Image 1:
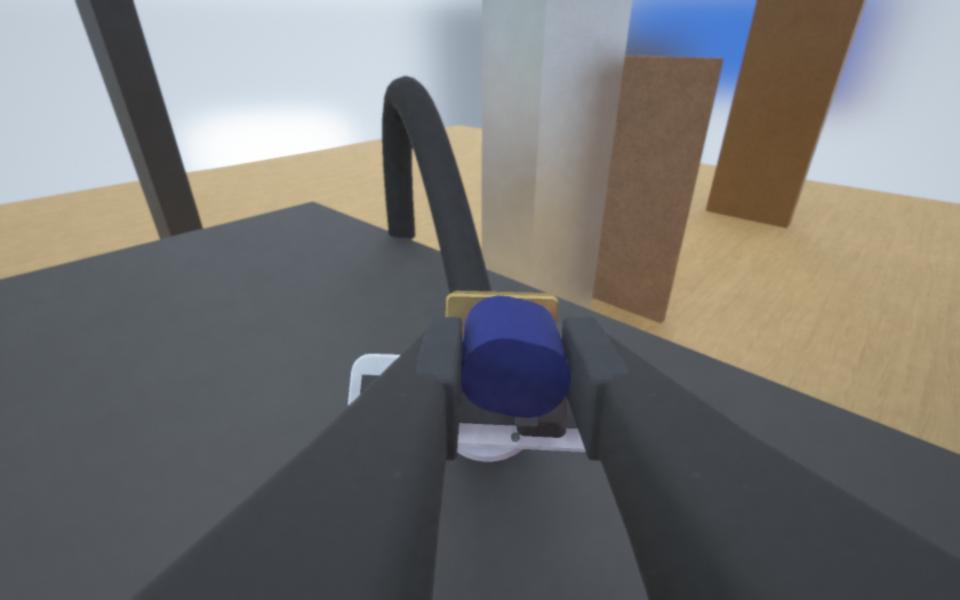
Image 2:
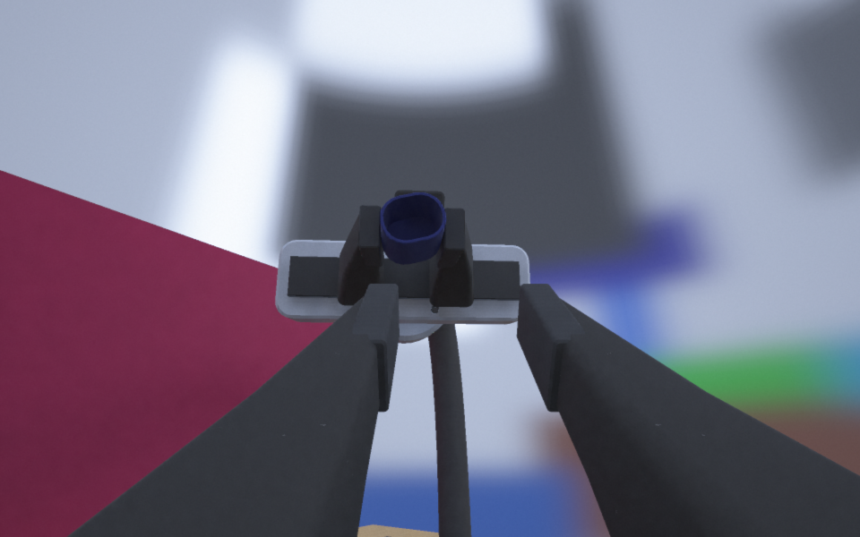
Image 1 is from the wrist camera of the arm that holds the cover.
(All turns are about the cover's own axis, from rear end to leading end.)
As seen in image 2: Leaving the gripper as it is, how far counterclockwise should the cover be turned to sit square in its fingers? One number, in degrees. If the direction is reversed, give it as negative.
-15
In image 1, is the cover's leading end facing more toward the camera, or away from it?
away
